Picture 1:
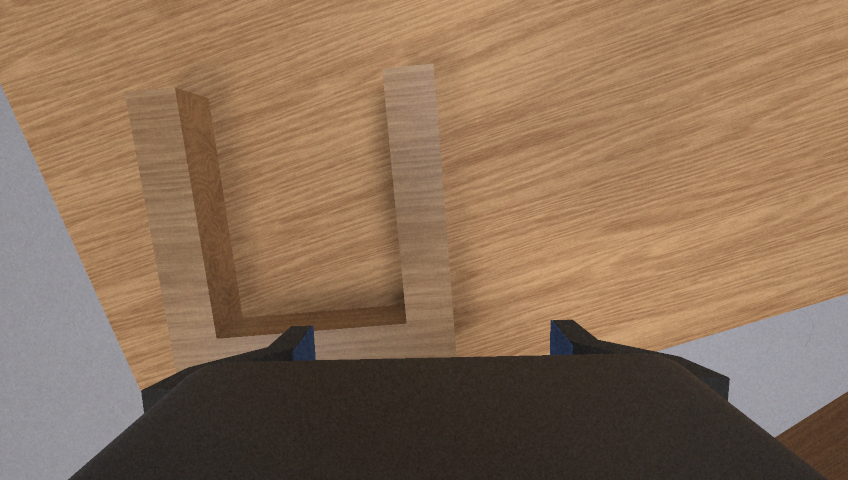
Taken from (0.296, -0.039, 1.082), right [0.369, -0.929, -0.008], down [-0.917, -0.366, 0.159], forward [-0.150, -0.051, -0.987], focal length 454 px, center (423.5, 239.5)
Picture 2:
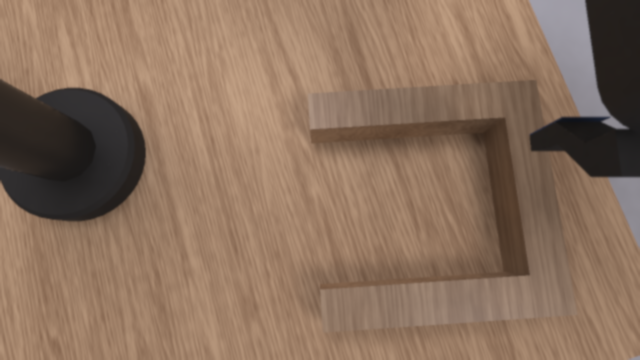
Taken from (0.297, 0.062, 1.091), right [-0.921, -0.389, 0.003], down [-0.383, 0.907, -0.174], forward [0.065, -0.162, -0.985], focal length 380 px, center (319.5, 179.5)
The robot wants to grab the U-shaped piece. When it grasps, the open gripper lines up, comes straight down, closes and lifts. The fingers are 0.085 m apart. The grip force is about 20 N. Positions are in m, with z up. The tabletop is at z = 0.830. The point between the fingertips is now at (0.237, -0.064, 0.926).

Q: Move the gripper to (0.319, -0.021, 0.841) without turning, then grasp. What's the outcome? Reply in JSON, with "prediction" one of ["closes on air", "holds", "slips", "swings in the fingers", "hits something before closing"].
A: {"prediction": "holds"}

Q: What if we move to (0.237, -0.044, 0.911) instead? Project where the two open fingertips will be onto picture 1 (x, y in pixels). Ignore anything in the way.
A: (276, 317) and (492, 312)

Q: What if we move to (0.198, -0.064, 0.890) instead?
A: (306, 394) and (493, 390)

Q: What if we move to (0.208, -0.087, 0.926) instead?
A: (345, 438) and (572, 434)
